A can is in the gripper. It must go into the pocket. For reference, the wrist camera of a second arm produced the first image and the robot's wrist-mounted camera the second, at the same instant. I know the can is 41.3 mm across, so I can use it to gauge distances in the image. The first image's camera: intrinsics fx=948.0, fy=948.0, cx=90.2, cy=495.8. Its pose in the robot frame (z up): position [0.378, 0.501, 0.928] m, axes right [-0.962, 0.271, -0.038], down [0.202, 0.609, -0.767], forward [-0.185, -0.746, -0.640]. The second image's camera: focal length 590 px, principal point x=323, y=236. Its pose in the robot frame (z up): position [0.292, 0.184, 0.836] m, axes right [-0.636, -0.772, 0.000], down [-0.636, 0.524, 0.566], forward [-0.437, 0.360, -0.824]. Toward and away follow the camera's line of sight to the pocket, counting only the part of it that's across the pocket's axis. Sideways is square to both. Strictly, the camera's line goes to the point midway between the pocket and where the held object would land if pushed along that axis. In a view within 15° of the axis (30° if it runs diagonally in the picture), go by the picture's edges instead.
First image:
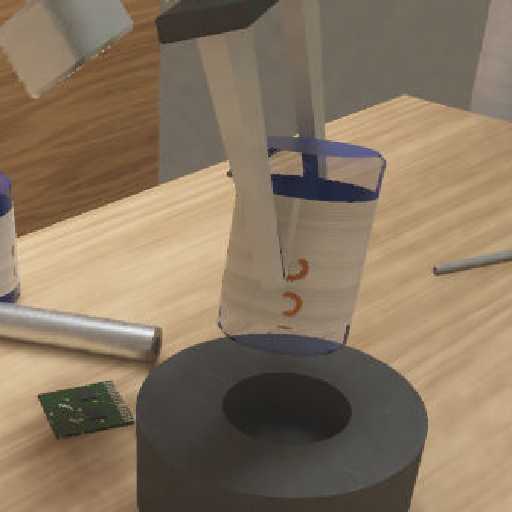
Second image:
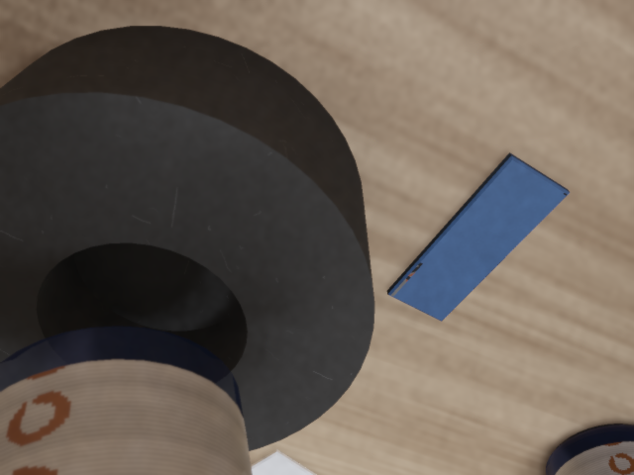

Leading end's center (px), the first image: x=280, y=335
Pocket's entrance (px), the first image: x=286, y=406
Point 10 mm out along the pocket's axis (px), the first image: x=289, y=381
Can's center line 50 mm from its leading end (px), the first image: x=310, y=172
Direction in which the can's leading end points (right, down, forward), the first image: [-0.08, 0.88, 0.47]
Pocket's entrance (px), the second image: x=143, y=327
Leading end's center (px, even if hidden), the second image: x=114, y=409
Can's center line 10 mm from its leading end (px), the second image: x=110, y=462
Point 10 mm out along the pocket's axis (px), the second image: x=130, y=363
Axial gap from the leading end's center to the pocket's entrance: 25 mm
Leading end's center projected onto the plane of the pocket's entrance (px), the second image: x=150, y=309
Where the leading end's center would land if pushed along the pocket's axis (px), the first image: x=273, y=400
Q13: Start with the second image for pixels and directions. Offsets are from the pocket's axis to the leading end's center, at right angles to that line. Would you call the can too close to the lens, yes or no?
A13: Yes
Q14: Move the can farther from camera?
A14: Yes
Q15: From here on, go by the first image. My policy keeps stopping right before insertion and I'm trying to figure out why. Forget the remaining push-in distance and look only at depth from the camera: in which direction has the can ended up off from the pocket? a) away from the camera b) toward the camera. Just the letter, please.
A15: a
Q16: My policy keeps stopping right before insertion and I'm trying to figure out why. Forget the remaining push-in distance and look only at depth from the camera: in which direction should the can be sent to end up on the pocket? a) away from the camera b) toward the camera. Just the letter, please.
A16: b
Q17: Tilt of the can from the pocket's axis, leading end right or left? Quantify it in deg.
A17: Left, 4 degrees
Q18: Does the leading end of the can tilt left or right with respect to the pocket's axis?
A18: Left
